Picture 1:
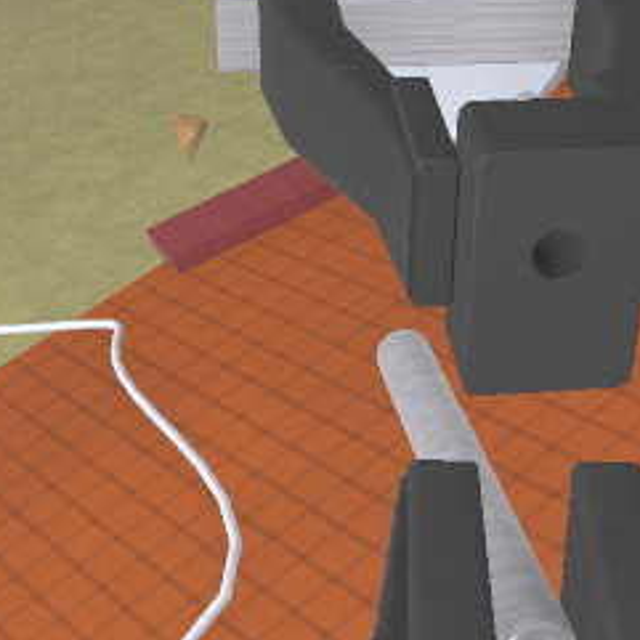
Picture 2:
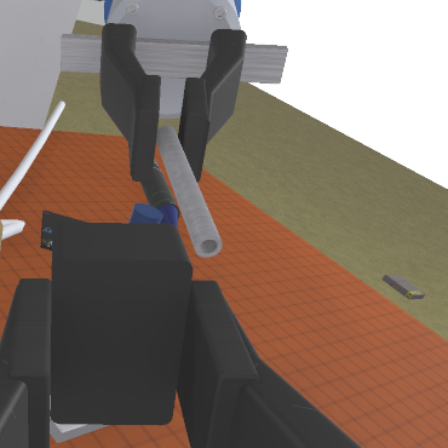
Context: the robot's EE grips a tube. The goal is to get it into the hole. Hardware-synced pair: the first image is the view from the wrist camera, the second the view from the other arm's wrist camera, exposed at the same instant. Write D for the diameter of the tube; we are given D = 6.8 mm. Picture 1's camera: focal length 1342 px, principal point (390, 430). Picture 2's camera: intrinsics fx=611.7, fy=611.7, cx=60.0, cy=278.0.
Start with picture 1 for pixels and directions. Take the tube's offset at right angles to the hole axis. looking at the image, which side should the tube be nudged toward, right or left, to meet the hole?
right
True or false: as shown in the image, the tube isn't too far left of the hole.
False
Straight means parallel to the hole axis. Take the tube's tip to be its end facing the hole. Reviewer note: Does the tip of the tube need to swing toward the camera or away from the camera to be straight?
The tip needs to swing 8.0° toward the camera.
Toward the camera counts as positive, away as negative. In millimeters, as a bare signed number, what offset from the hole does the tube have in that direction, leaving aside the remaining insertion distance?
8
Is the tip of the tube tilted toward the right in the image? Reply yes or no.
no
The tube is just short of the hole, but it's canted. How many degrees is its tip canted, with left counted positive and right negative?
+5.9°
